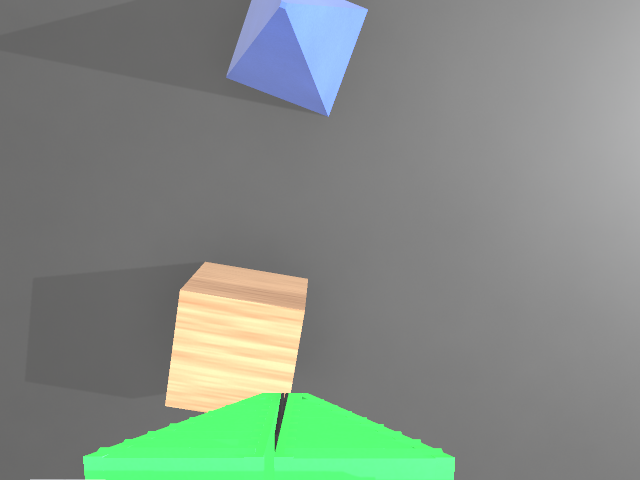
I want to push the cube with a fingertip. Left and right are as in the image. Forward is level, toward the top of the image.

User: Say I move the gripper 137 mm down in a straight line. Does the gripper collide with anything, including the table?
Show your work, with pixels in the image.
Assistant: Path of the gripper's tip: [285, 416] to [303, 281]
Height above the table: 142 mm to 5 mm
After 91 mm, a finger hits the cube at [300, 324].
Answer: Yes.
